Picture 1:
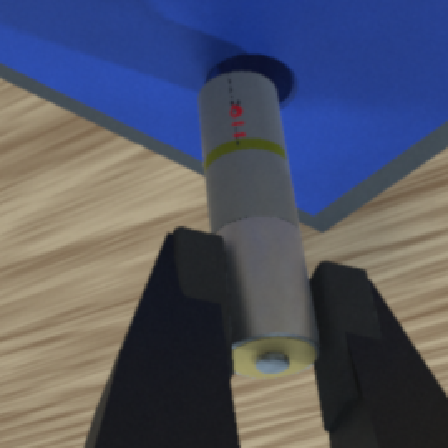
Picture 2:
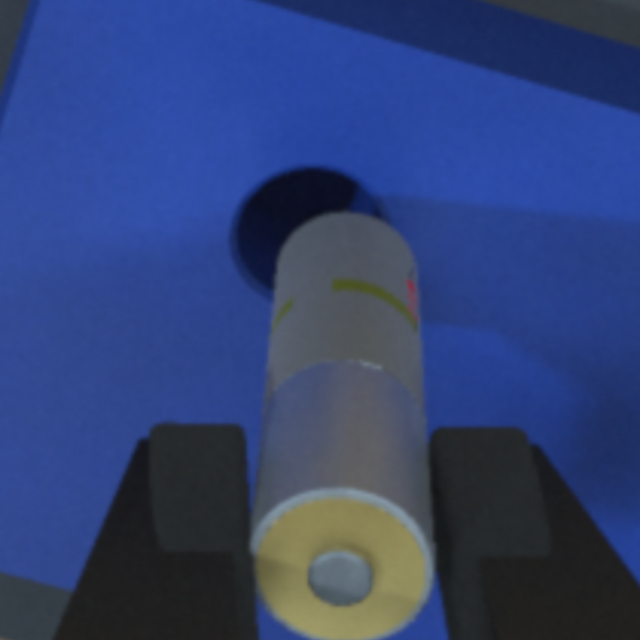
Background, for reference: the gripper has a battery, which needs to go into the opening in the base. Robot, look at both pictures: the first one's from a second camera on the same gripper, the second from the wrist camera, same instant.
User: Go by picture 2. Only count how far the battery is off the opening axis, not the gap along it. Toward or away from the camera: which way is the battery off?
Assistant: Away from the camera

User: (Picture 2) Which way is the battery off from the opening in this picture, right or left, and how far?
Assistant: Right, 3 mm

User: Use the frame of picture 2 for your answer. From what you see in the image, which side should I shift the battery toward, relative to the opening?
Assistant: The left

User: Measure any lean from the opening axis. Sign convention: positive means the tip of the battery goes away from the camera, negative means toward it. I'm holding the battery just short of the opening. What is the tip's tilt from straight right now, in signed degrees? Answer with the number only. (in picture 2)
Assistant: 3

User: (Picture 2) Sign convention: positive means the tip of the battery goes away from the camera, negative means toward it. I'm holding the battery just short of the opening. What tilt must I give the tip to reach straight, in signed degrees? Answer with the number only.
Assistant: -3

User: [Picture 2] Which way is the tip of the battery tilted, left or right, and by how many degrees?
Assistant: Right, 6 degrees

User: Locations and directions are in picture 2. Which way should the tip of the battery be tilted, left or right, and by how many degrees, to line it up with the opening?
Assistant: Left, 6 degrees
